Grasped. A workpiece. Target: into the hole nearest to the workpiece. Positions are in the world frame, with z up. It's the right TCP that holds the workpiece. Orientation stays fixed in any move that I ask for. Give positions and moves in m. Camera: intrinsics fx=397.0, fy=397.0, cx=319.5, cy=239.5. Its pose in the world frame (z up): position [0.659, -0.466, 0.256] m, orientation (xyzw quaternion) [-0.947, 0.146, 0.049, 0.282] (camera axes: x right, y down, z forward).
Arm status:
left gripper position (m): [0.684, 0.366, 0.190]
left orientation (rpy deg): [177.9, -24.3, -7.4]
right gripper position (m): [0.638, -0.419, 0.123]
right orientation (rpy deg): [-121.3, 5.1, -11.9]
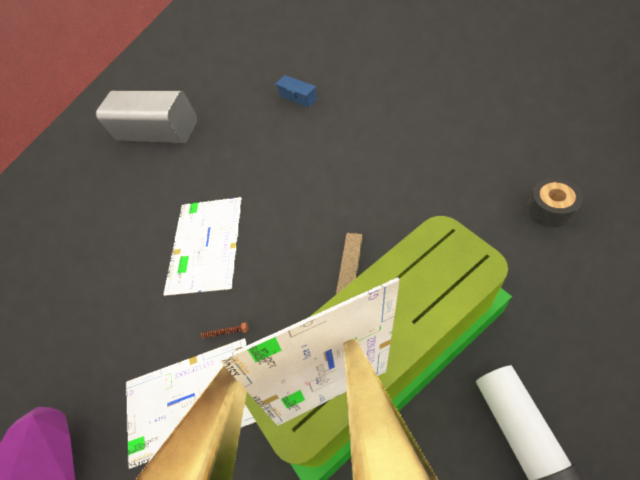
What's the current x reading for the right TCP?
0.638
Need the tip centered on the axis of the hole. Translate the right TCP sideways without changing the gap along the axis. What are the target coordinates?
[0.641, -0.415, 0.123]
